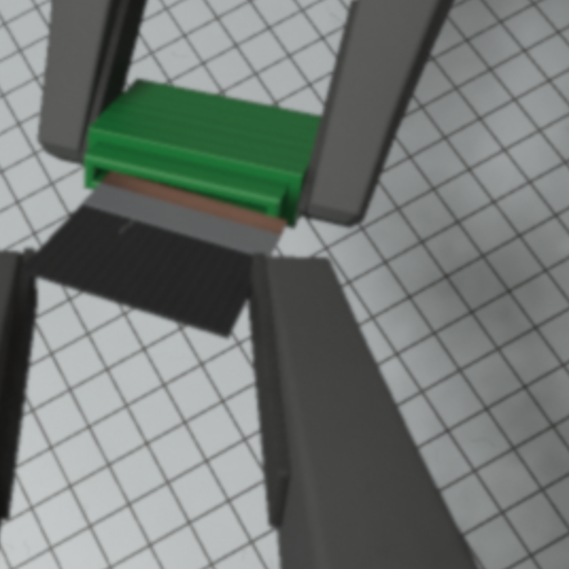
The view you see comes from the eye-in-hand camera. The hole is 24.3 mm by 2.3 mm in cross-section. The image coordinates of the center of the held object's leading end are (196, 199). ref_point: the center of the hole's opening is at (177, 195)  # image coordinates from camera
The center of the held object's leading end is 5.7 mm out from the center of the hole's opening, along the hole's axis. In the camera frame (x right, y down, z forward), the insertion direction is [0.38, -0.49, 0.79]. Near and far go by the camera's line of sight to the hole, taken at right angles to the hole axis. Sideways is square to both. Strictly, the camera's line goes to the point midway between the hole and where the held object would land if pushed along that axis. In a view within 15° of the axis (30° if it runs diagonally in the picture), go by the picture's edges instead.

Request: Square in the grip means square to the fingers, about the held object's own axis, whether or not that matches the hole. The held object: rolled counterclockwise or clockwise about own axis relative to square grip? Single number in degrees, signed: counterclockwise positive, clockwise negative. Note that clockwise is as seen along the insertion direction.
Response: -8
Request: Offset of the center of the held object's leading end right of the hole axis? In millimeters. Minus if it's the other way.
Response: 2.4
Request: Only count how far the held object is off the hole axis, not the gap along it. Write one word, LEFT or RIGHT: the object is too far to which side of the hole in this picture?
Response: RIGHT
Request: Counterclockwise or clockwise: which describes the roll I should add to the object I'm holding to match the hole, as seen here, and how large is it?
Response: Counterclockwise, 4°.
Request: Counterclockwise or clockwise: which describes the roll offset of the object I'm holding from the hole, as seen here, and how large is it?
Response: Clockwise, 4°.
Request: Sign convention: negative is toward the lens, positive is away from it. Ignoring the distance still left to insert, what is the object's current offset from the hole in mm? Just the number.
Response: -5.0
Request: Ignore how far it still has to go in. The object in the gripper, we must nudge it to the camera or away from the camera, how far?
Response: Away from the camera, 5.0 mm.
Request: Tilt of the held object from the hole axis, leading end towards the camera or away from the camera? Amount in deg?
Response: 5° away
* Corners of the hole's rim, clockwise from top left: (93, 167), (267, 208), (265, 223), (92, 182)
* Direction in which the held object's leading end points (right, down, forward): [0.35, -0.42, 0.84]
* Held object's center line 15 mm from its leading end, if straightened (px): (154, 260)
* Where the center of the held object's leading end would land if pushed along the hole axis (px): (210, 179)
